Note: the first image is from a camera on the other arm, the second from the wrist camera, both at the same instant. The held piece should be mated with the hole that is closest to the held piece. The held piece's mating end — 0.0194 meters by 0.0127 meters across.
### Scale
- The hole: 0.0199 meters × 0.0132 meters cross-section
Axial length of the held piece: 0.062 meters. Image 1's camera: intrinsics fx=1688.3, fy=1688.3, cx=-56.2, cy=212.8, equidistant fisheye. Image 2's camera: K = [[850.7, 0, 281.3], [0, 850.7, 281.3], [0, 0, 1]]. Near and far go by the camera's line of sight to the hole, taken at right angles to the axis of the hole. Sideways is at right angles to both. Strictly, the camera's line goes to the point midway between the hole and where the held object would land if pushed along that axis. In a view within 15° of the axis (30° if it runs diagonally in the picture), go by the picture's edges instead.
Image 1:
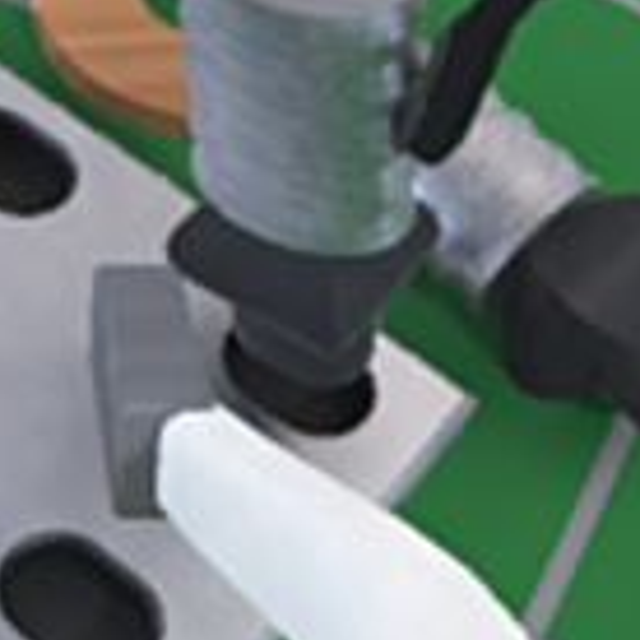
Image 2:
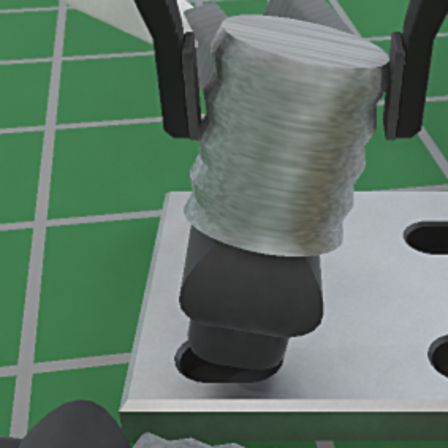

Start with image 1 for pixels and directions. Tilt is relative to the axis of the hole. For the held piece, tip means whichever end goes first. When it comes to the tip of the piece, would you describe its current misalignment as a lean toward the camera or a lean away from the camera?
Toward
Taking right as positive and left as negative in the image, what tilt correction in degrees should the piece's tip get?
-11.5°
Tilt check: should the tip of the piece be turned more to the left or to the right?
left
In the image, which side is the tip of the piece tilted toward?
Right
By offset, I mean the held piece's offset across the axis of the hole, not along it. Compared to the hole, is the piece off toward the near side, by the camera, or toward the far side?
Toward the far side, 2.3 mm.
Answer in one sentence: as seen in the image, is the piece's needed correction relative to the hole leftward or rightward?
Its needed correction is rightward.
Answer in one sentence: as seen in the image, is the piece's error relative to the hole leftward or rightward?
Its error is leftward.
